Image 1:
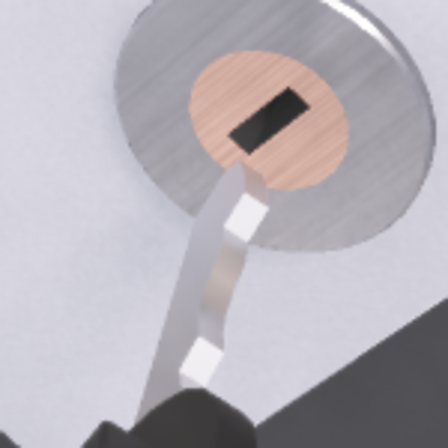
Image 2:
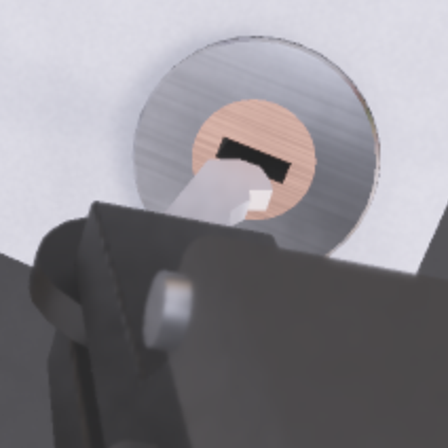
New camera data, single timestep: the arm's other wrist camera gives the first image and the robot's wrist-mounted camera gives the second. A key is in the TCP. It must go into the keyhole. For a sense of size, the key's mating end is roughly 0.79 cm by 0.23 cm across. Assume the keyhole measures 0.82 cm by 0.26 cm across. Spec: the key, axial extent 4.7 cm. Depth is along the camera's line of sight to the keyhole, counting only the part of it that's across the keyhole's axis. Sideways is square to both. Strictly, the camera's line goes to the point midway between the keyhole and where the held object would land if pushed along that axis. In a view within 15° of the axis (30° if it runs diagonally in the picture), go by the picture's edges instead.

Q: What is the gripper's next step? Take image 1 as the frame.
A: Swing the key's back end 8 degrees left and 7 degrees to the near side, pivoting on its tip. Roll it 4 degrees clockwise, as seen from its back end. Then push it straight in.

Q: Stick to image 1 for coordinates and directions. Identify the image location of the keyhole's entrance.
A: x=268, y=120

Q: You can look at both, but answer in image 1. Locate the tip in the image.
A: x=242, y=174

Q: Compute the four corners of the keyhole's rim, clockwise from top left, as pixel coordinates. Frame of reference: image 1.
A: x=226, y=134, x=288, y=85, x=311, y=107, x=248, y=155

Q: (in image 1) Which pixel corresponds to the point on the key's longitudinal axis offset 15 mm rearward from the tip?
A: x=202, y=317

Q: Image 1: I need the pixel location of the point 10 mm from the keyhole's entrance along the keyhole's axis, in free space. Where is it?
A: x=232, y=191

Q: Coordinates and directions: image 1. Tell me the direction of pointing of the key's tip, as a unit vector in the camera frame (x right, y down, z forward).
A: [0.20, -0.59, 0.78]

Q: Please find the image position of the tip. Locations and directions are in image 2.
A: x=246, y=172

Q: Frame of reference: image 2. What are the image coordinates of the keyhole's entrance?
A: x=253, y=160

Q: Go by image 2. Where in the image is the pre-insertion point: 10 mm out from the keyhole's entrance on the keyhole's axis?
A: x=243, y=175

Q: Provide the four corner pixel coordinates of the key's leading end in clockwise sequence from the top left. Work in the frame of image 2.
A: x=239, y=159, x=259, y=166, x=253, y=185, x=233, y=178

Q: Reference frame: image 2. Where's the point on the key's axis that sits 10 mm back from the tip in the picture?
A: x=224, y=201

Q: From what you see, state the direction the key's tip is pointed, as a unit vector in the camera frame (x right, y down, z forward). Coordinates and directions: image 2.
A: [0.39, -0.31, 0.87]

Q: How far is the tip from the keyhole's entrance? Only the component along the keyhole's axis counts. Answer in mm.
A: 8 mm

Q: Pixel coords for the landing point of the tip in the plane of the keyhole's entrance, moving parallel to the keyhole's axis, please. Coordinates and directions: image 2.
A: x=253, y=161

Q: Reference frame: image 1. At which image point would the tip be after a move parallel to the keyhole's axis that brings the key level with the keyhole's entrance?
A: x=270, y=120
